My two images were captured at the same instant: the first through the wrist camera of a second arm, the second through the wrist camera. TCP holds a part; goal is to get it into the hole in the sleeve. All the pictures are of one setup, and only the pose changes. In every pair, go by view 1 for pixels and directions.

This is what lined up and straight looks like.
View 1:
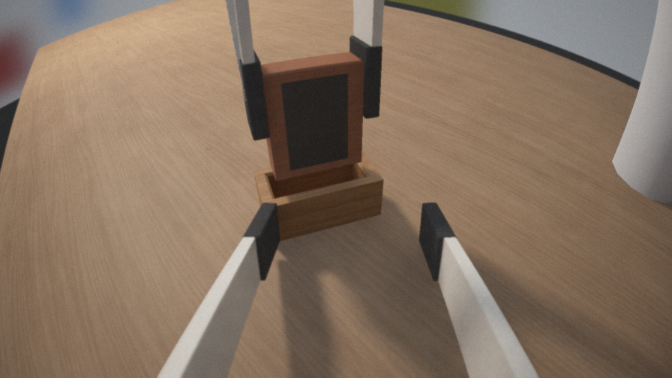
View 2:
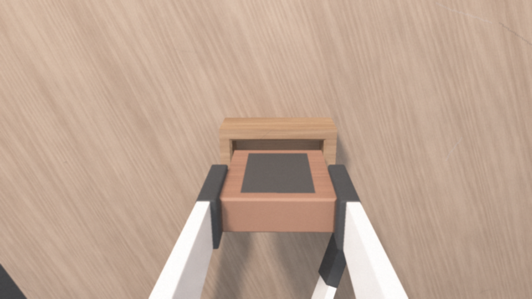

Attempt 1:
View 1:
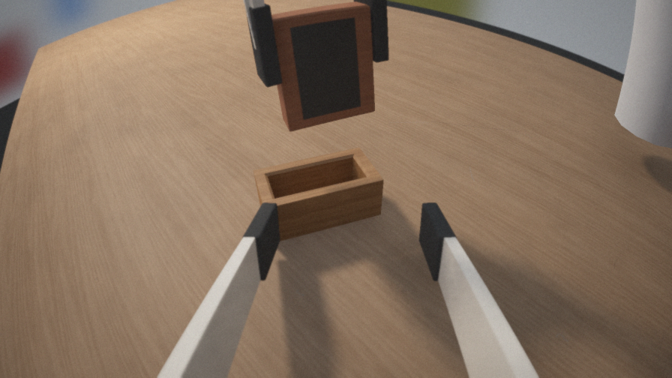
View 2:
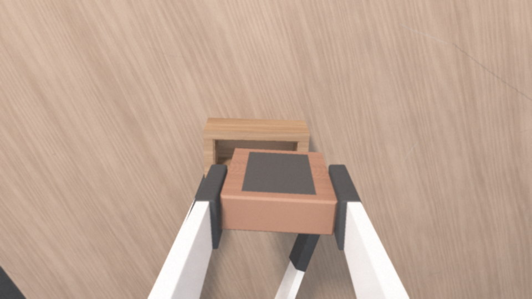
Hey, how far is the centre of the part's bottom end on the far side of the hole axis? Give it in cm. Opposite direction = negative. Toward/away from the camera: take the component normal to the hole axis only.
1.21

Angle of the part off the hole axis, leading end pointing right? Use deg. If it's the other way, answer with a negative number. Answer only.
4

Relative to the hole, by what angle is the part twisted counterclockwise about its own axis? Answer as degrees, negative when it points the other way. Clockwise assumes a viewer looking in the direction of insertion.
0

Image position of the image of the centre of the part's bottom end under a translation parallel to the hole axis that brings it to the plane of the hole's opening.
[330, 161]

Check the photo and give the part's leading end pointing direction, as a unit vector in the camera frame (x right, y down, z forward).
[0.09, 0.78, 0.62]

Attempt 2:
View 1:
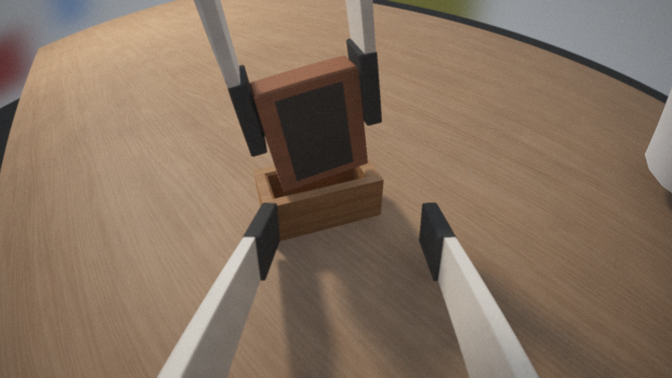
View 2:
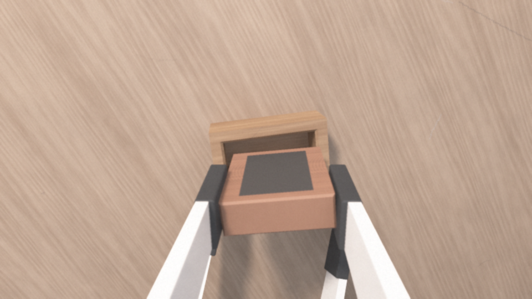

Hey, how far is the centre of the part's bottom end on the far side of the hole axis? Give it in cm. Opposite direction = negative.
-0.24

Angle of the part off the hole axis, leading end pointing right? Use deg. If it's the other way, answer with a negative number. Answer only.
7

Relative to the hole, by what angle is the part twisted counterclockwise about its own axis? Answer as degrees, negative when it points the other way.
0

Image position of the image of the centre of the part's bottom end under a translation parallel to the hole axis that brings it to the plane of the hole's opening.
[322, 177]

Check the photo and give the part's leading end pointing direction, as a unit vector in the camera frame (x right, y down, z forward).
[0.13, 0.70, 0.70]

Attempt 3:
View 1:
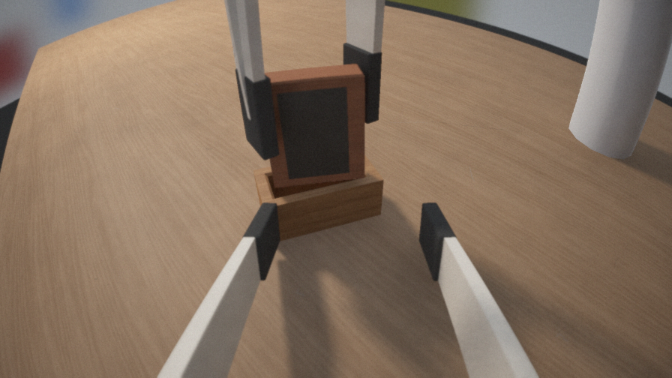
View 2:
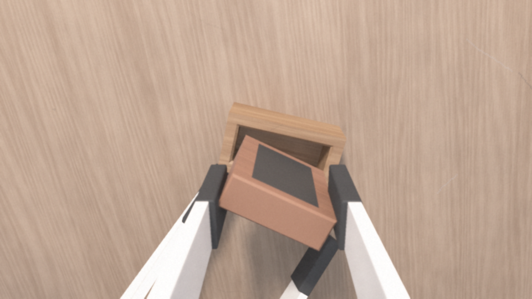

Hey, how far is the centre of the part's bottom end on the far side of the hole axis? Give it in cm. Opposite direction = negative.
-0.45

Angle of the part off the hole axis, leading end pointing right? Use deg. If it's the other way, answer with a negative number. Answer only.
1

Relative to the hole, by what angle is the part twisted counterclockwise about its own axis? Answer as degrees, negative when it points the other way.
-13

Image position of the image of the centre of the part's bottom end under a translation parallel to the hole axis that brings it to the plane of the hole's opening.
[319, 179]

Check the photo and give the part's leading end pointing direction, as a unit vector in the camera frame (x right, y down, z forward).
[0.04, 0.78, 0.63]
